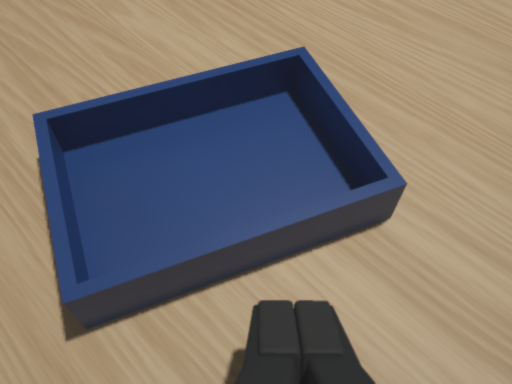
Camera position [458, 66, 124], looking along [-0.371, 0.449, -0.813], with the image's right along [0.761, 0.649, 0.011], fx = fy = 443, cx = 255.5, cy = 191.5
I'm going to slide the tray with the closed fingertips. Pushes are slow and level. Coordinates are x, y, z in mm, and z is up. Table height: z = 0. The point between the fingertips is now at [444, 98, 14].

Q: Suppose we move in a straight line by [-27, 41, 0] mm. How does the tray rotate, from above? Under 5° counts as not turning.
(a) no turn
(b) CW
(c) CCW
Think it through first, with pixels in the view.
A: The push goes from [291, 343] to [305, 183].
In the view, it goes mostly up.
The center of mass is at [212, 172]. Projected to the push's height, it's at [210, 157].
The push's line passes right of the center of mass.
Pushing up, right of the center of mass, turns it counterclockwise.
Answer: c
